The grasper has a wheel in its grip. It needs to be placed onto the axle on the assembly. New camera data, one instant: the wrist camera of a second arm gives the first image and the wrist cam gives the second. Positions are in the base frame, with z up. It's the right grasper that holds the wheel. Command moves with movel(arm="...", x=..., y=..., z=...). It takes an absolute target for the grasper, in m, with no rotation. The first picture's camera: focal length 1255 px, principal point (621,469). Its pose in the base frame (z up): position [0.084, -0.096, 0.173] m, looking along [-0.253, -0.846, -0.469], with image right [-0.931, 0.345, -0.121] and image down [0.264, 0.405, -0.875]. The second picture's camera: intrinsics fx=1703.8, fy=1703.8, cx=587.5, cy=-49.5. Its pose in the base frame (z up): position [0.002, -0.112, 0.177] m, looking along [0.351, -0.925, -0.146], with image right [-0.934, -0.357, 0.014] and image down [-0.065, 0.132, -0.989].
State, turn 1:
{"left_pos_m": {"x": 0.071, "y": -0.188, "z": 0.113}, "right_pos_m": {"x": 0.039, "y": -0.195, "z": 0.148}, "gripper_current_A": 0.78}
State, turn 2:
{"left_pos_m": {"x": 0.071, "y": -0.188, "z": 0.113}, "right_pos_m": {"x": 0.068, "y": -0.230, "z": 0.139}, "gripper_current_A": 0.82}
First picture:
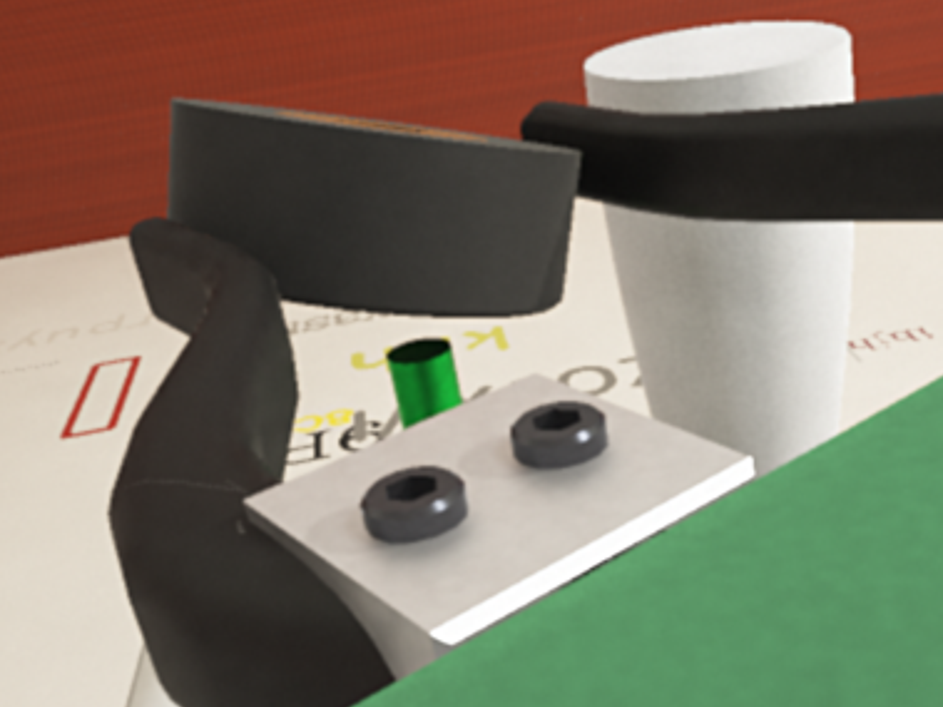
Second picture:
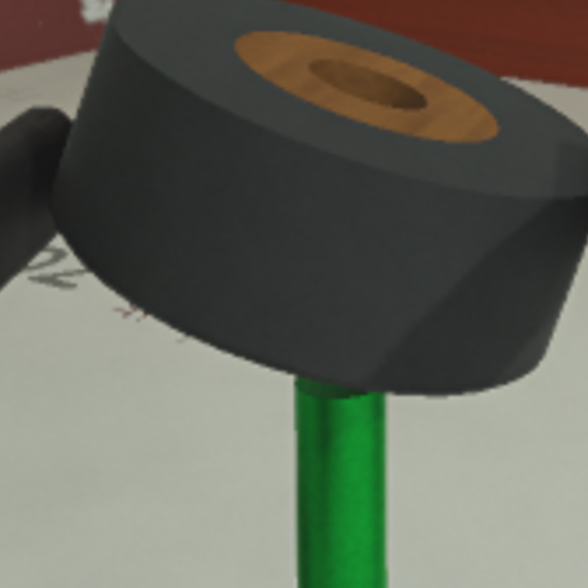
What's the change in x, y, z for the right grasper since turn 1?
{"x": 0.029, "y": -0.035, "z": -0.009}
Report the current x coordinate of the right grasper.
0.068
